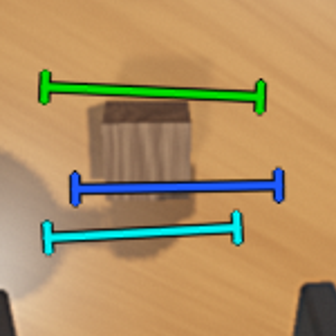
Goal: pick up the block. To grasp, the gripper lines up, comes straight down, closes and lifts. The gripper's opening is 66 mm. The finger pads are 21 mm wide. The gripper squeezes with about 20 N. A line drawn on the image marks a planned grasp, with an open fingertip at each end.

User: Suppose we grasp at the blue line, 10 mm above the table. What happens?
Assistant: It's held firmly, and lifts cleanly.
